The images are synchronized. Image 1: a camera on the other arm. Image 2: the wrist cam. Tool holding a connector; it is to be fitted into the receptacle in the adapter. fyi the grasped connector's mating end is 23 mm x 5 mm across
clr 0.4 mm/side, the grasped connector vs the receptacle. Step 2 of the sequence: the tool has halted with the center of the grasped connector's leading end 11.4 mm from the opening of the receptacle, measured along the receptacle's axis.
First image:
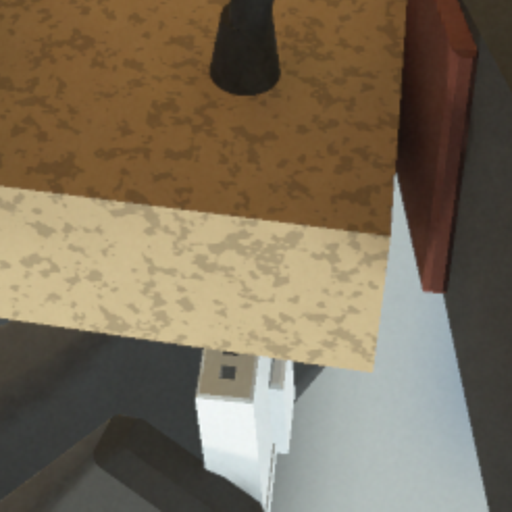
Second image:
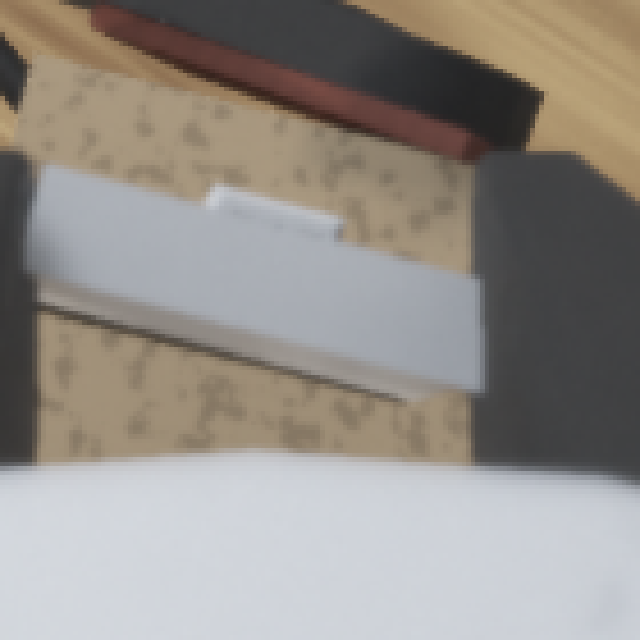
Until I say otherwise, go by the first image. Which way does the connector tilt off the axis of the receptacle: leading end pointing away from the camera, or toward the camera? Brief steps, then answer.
Leading end at [239, 292]
20 mm back along its center line: [251, 415]
If it were straight, that would be at [234, 419]
The difference has a component of 5.3 px away from the camera
At about 8.48 px/mm, that's 5.3 / 8.48 = 0.6 mm
Its tail end leans asin(0.6 / 20) = 2° that way, so its leading end points toward the camera
Answer: Toward
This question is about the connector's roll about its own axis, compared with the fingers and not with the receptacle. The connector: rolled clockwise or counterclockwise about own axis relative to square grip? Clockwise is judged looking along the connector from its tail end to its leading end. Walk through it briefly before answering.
Across its leading end, its midline runs from [212, 290] to [266, 294]
Square in the fingers, that would run from [214, 284] to [264, 299]
So it's rolled about 14° clockwise
Answer: Clockwise
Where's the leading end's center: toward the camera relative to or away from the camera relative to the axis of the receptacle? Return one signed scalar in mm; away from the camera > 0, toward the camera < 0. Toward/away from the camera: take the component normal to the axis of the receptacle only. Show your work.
Leading end at [239, 292], receptacle at [240, 206]
Gap along the axis ≈ 11.4 mm
Pushed straight in, it lands at [242, 208]
Its miss has a component of 1.8 px toward the camera
Scale that way ≈ 8.55 px/mm
Offset = 1.8 / 8.55 = 0.2 mm
Answer: -0.2
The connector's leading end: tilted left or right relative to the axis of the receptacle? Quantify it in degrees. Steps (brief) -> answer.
Leading end at [239, 292]
20 mm back along its center line: [251, 415]
If it were straight, that would be at [234, 419]
The difference has a component of 16.8 px right
At about 10.01 px/mm, that's 16.8 / 10.01 = 1.7 mm
Its tail end leans asin(1.7 / 20) = 5° that way, so its leading end points left
Answer: Left, 5°
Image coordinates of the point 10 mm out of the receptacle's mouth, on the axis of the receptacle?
[237, 280]
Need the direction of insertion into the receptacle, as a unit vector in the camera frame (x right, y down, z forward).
[-0.06, -0.77, -0.63]
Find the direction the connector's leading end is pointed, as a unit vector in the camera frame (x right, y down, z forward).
[-0.14, -0.75, -0.64]
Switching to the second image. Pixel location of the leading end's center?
[230, 306]
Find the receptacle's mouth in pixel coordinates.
[229, 311]
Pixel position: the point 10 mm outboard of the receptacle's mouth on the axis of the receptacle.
[232, 311]
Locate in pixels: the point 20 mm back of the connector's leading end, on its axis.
[260, 279]
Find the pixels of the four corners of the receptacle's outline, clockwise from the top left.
[53, 216], [429, 312], [407, 406], [29, 309]
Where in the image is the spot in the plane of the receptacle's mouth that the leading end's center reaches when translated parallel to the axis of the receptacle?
[227, 307]
